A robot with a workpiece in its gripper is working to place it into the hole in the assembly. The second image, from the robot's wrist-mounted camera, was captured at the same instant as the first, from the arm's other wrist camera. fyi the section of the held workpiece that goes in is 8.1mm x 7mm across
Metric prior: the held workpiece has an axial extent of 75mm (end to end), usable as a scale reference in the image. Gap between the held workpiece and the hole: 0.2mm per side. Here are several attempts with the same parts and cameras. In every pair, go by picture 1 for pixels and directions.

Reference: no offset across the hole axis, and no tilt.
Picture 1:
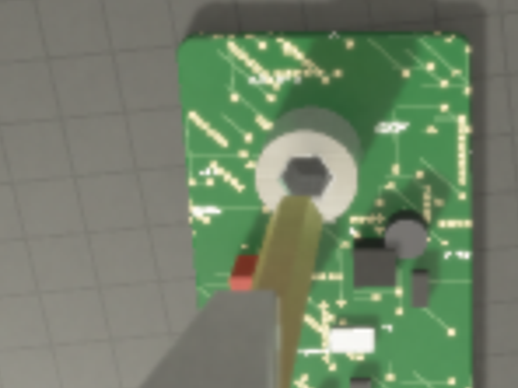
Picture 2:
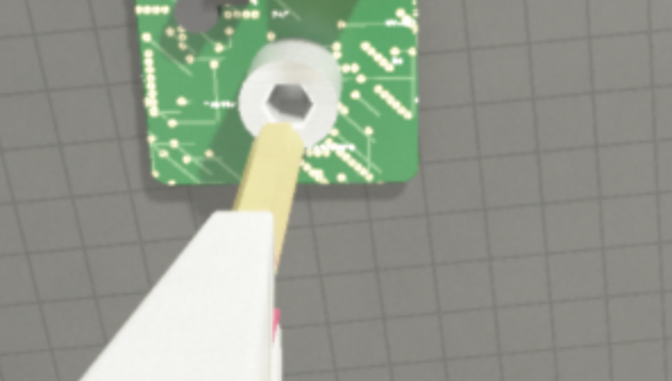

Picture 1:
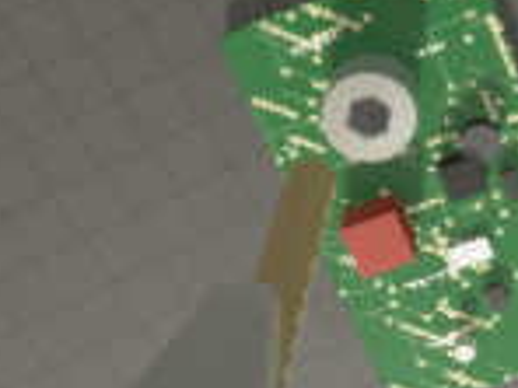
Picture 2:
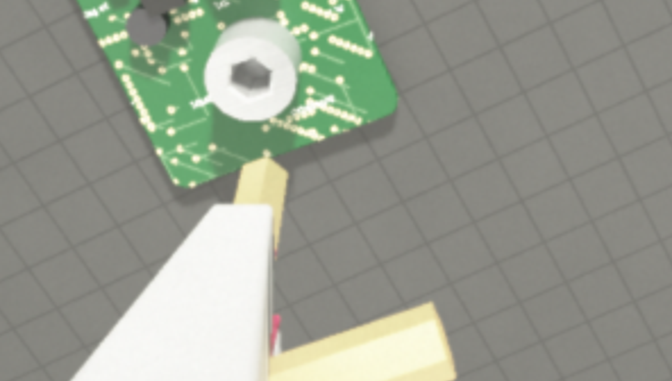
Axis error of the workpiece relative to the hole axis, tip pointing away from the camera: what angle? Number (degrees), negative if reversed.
-8

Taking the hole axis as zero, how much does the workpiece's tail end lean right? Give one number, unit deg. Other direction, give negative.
-2

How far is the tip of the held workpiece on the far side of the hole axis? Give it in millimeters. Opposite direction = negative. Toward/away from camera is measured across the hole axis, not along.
-2

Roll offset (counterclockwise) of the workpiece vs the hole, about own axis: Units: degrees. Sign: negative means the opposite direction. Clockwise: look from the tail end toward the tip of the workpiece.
-3
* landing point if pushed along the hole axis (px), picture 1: [331, 99]
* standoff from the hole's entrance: 33 mm

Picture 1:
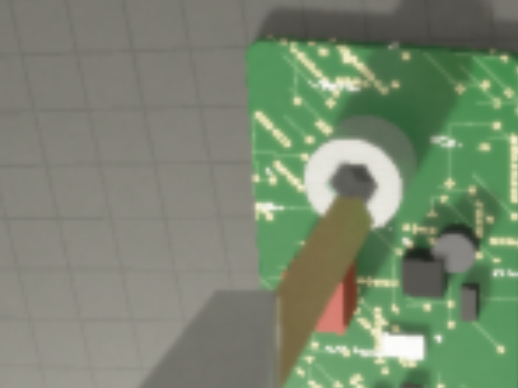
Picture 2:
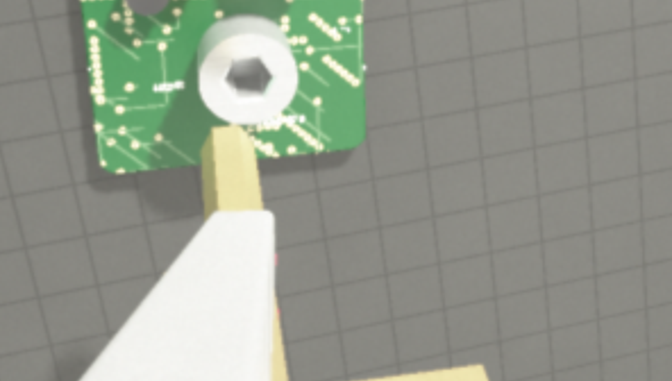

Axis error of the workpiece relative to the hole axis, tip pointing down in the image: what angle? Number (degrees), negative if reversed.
0

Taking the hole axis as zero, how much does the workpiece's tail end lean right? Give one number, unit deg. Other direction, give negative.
1

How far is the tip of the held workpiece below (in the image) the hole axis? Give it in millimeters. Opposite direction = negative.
-3

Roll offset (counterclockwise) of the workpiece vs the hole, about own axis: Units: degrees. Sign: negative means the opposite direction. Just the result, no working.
0
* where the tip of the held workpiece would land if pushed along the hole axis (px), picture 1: [380, 169]
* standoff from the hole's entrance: 18 mm

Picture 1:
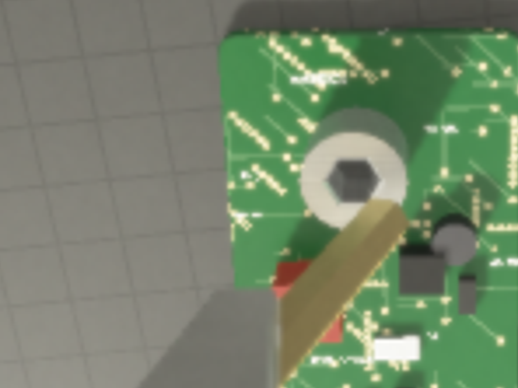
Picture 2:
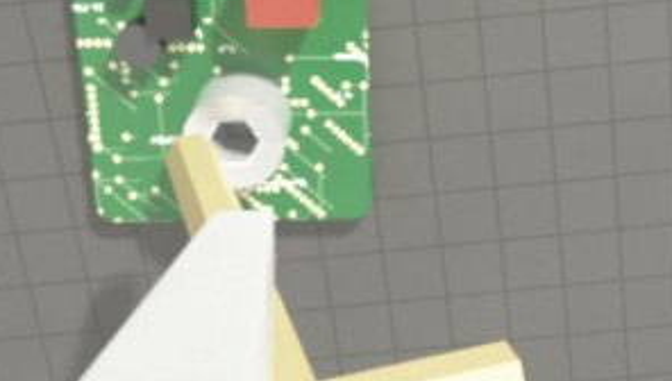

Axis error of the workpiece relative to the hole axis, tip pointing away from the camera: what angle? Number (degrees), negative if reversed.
-4

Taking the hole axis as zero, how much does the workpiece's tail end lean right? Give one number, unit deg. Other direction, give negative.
-19

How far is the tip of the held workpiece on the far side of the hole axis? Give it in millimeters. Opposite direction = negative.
1

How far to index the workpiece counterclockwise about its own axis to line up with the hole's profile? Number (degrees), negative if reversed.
0
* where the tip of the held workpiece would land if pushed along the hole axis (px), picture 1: [388, 195]
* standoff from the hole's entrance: 8 mm

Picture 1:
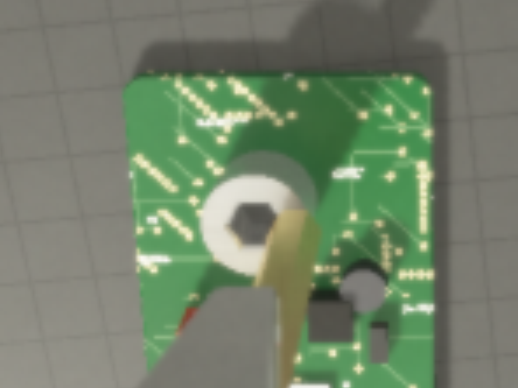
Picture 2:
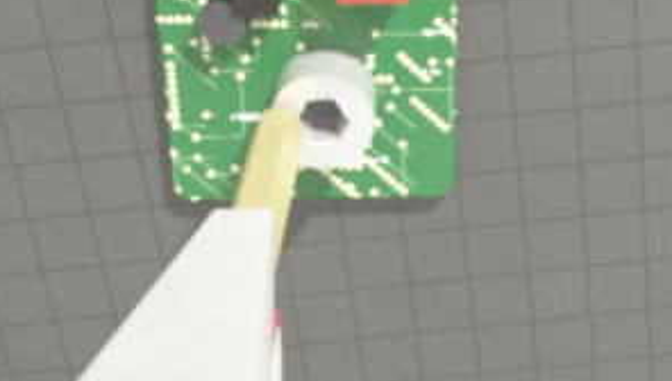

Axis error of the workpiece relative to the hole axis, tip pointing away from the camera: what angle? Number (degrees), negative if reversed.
1

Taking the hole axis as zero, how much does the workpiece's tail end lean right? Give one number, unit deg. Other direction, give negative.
1

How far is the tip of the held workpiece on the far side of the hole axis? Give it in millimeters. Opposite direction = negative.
-2

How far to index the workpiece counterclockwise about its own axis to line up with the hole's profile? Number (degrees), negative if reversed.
-3
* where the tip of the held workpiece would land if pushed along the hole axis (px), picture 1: [297, 225]
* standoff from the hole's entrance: 2 mm
